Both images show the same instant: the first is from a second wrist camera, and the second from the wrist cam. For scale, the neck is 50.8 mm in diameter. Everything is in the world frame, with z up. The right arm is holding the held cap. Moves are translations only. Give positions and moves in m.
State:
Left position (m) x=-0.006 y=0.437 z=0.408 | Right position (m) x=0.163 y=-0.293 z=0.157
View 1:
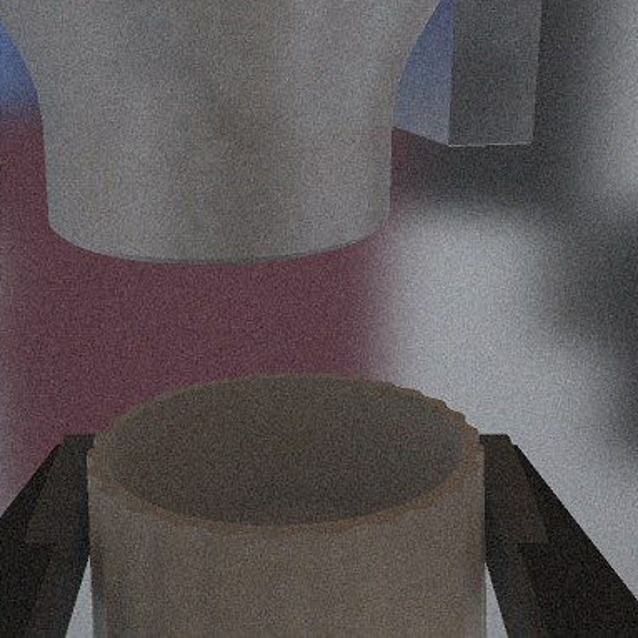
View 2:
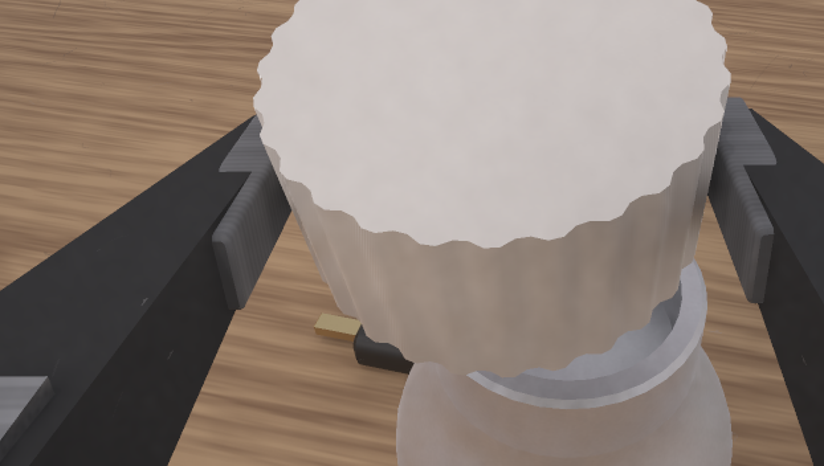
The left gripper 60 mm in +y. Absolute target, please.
x=-0.006 y=0.497 z=0.408
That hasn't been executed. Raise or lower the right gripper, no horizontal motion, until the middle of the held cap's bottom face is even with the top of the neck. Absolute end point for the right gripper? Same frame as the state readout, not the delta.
x=0.163 y=-0.293 z=0.126
